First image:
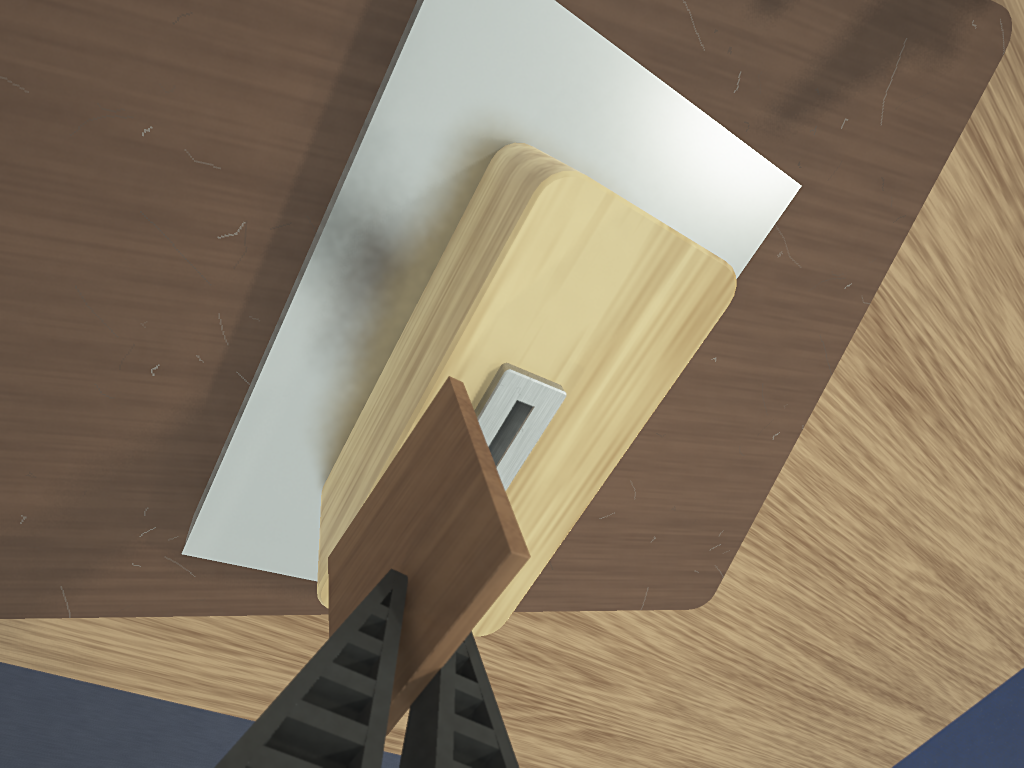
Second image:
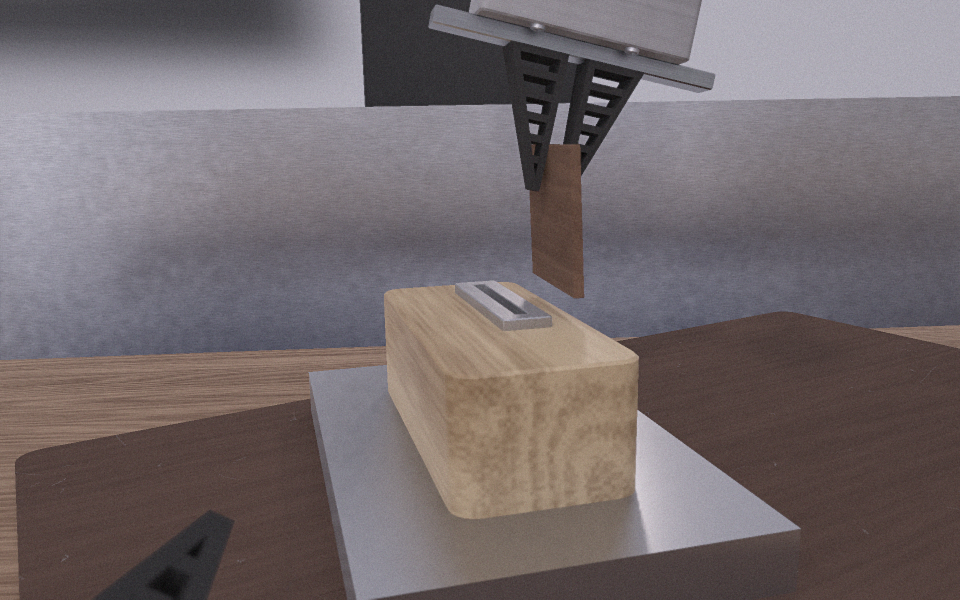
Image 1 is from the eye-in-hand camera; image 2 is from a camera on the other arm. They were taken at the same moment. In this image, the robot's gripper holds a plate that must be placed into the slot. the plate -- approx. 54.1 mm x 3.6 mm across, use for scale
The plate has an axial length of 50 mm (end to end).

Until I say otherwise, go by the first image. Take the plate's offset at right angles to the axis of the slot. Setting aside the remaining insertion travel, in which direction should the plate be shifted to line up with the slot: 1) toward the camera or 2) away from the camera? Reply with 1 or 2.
2
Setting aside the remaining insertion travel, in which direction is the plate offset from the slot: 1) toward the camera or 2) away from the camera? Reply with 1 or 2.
1
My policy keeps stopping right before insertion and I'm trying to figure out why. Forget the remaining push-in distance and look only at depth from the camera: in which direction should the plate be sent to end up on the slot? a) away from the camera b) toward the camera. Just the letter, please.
a
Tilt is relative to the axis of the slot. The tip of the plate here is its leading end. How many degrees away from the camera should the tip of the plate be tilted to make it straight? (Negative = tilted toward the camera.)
2°
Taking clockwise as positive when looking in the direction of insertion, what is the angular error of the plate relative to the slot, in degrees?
4°
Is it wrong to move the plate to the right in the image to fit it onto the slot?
No
